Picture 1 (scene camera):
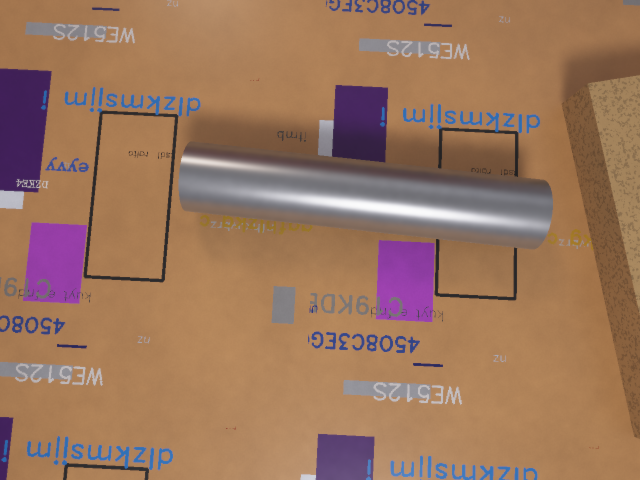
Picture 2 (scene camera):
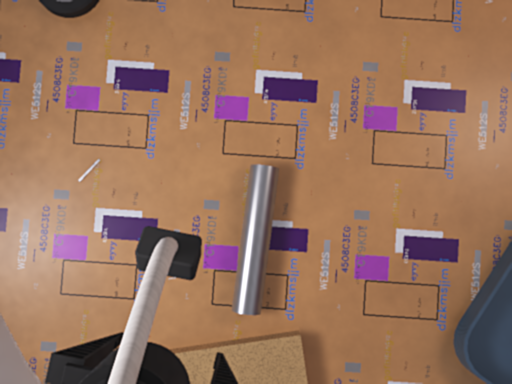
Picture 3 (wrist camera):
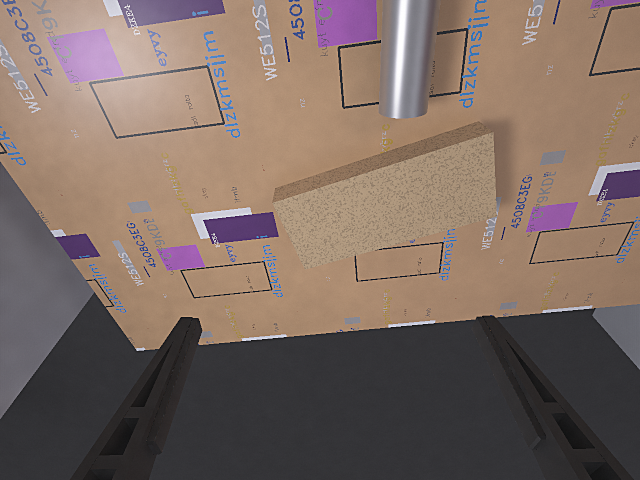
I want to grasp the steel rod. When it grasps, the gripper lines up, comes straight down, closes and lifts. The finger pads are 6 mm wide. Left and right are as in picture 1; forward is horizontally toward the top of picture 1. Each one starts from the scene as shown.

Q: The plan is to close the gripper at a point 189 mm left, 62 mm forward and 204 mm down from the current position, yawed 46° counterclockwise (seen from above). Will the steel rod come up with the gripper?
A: No.

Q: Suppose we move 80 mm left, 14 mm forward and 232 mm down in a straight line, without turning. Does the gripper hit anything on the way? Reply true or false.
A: true

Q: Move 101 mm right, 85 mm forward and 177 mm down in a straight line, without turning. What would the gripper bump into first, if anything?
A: Nothing

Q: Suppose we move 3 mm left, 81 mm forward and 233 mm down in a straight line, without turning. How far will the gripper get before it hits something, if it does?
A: About 237 mm

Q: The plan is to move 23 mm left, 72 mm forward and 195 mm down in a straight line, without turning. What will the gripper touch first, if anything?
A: Nothing
